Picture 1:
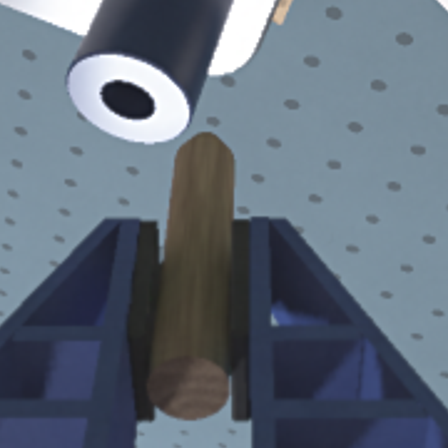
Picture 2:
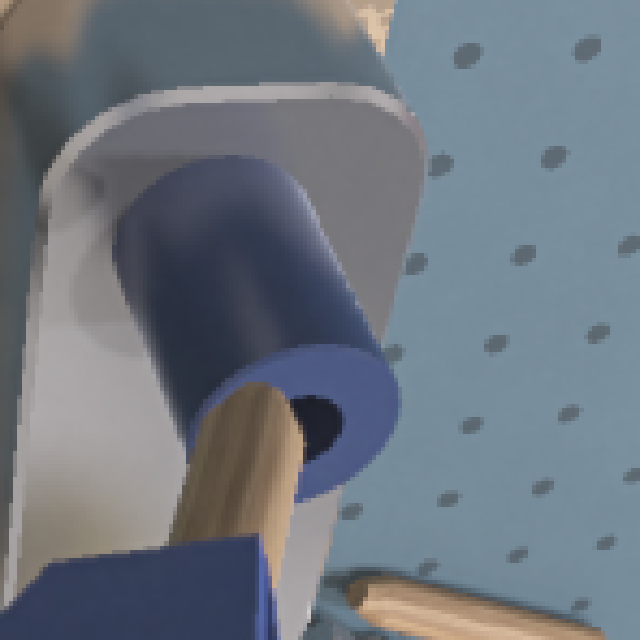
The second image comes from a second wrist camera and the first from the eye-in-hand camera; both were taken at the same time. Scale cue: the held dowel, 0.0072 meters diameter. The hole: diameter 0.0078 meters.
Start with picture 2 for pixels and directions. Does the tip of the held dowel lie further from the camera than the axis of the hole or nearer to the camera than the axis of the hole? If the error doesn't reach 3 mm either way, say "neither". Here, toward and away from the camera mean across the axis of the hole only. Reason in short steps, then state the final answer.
Picture 2: tip at (259, 405), hole at (296, 432)
Picture 1: tip at (205, 146), hole at (128, 100)
Let g be the gap along the axis, d the offset away from picture 2's camera, and s the offset to the right in picture 2
s ≈ -1.7 mm
In picture 2 it looks -2.7 mm out along the axis: 0.75 g + 0.66 d + 0.01 s = -2.7
In picture 1 it looks 10.9 mm across the axis (right is positive): -0.87 d + 0.5 s = 10.9
Solving: g = 8.3 mm, d = -13.5 mm
Final answer: Nearer
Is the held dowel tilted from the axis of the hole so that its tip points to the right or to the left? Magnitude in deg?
Right, 20°
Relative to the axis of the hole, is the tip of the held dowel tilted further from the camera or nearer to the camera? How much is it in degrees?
Further, 18°
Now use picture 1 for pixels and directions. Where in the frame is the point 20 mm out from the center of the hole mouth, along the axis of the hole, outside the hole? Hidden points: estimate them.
(78, 220)
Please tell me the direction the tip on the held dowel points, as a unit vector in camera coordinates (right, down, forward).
[0.02, -0.52, 0.85]
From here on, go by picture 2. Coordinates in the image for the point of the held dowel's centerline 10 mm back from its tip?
(238, 493)
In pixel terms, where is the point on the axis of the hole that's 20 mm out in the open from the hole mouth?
(380, 626)
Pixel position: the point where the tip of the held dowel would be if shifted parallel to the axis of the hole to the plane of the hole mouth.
(226, 327)
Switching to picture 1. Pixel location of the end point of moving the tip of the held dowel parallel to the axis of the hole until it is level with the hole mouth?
(222, 97)
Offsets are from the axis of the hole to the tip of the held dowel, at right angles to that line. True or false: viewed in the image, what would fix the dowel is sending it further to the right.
False
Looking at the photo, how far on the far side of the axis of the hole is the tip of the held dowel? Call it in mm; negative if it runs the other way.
-7.7
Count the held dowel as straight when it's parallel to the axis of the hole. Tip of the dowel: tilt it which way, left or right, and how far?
6° to the right
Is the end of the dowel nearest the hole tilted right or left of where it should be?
left
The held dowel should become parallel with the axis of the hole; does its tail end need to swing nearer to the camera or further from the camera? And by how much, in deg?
Further, 26°
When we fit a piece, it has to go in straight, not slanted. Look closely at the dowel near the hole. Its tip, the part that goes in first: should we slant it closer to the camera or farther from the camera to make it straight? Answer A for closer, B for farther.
A
